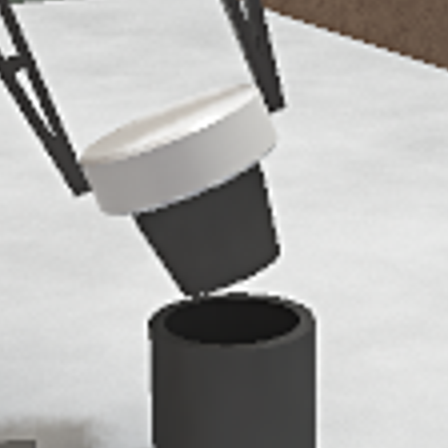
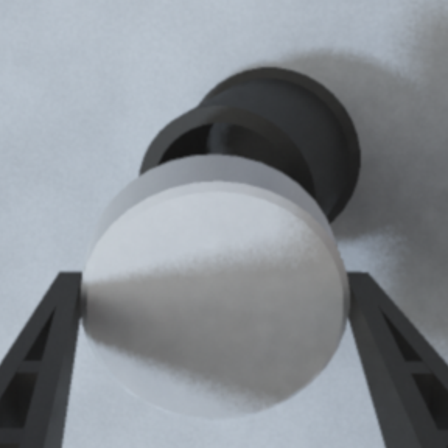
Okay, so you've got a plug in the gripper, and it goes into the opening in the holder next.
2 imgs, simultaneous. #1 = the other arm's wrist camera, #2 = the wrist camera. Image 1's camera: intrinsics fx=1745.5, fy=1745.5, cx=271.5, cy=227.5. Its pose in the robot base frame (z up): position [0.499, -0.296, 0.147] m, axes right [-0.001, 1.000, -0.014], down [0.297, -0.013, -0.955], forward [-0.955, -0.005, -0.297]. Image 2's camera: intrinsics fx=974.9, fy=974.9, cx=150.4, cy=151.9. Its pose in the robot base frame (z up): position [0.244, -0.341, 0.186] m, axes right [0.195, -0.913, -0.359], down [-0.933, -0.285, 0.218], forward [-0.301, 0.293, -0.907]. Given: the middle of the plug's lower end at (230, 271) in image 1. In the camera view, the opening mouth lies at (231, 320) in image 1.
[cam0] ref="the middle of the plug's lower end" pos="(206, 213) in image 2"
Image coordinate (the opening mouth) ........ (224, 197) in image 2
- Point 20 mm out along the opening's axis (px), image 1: (229, 219)

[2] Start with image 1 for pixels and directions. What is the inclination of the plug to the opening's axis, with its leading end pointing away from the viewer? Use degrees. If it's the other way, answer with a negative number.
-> -3.5
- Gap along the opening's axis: 9.7 mm
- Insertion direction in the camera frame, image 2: [0.36, -0.22, 0.91]
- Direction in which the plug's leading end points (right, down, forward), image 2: [0.02, -0.35, 0.94]
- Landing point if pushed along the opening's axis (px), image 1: (231, 320)
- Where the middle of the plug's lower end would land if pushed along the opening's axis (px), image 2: (224, 197)
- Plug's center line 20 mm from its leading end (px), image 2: (211, 270)

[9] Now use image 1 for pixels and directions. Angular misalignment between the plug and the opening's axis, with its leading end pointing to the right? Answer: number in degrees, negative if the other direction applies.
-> +20.8

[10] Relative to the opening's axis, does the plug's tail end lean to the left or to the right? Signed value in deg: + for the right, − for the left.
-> -20.8
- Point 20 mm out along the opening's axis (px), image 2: (185, 231)
